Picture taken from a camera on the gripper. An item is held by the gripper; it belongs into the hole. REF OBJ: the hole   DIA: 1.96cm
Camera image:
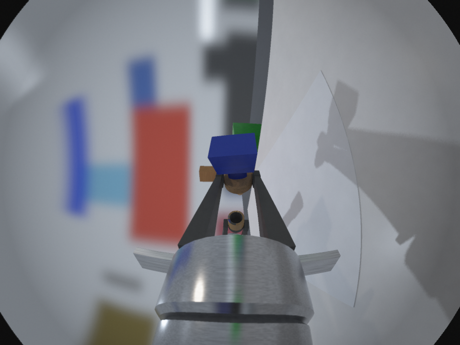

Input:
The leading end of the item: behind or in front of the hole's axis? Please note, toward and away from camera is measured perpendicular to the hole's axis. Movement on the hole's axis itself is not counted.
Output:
behind
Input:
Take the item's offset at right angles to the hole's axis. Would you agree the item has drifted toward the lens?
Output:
No
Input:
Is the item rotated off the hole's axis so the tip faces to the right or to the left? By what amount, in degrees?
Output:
6.2° right
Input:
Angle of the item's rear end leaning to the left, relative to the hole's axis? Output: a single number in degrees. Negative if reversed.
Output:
6.2
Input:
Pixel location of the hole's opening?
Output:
(236, 217)
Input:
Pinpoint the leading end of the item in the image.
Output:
(240, 192)
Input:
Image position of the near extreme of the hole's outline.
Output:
(235, 223)
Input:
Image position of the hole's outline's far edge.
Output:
(236, 212)
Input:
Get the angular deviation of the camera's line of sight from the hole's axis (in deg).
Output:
27.4
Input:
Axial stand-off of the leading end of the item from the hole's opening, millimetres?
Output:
Hard to tell at this size: about 37 to 64 mm. A closer look would settle it.
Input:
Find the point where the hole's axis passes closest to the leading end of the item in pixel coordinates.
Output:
(236, 197)
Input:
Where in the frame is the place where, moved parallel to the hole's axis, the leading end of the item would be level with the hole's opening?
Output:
(239, 213)
